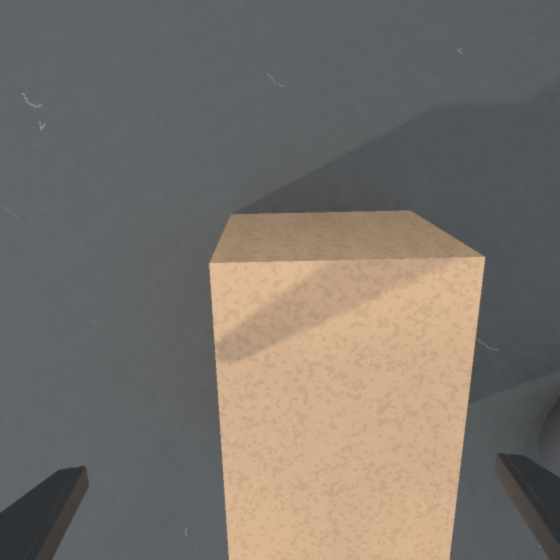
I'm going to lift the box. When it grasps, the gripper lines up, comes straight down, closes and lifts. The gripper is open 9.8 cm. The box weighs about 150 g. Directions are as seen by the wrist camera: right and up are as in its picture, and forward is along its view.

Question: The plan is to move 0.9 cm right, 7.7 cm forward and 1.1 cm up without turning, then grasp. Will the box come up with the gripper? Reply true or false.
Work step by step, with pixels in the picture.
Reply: Open fingertips: (187, 370) and (430, 363)
Their height above the table: 2.7 cm
Way in: clear.
The fingers overlap it by 4.7 cm from their tips.
Width at the pads: 7.4 cm
Once gripped, the pads press on it head-on.
Weight: about 150 g
Center of mass: (329, 371), 0.5 cm horizontally from the middle of where it's gripped
The pads can hold that.
Answer: true

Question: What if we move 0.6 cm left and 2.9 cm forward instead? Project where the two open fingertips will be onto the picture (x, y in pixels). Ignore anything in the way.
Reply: (105, 435) and (430, 426)

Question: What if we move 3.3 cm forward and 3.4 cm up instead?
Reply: (131, 322) and (447, 313)

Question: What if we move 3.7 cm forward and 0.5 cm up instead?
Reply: (135, 410) and (442, 400)

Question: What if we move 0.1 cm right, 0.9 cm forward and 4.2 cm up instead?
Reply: (106, 298) and (482, 288)

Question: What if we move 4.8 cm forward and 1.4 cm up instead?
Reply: (144, 377) and (432, 369)

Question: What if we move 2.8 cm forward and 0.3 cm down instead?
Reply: (125, 446) and (453, 436)
